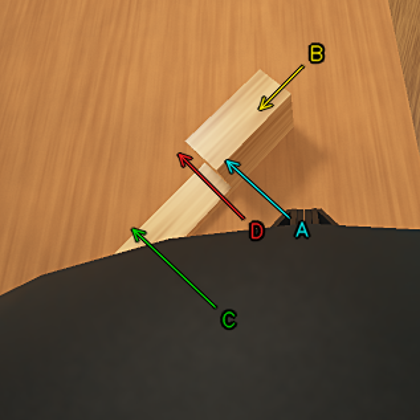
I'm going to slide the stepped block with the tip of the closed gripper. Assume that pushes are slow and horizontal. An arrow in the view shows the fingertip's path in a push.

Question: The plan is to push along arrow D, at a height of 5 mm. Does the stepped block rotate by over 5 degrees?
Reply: Yes.
